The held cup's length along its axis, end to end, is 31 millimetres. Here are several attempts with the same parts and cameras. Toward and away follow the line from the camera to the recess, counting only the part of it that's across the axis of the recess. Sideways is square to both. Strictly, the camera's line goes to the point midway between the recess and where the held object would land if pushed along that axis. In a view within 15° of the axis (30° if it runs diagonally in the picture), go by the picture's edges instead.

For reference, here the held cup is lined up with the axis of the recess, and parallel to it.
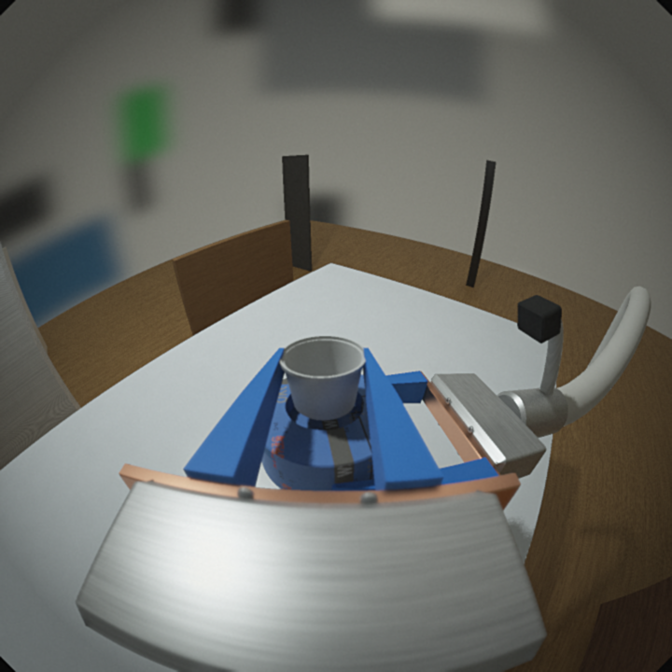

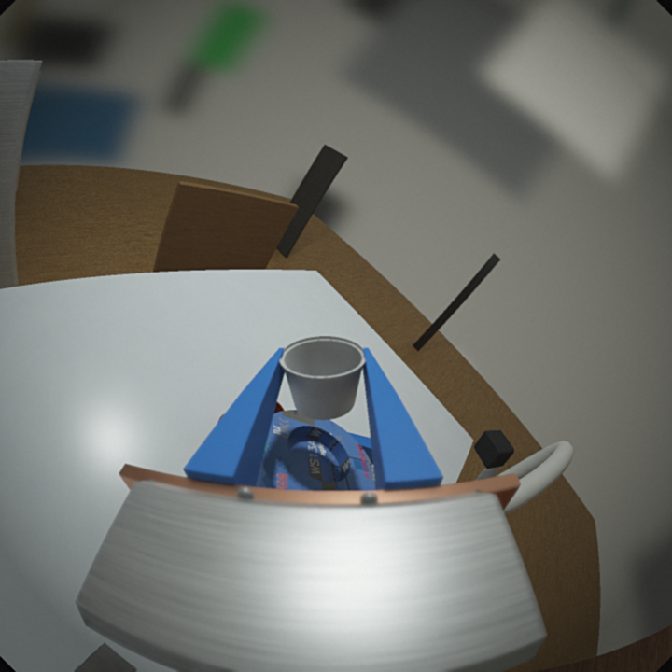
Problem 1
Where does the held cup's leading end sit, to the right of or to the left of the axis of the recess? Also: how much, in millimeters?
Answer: Left, 18.5 mm
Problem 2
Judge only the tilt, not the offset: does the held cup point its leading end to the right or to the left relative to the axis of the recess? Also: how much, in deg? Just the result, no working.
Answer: Right, 29°
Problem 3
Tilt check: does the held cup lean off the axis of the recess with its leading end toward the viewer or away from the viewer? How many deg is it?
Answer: Away, 14°
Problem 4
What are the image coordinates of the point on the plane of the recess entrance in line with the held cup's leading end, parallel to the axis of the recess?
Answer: (296, 437)
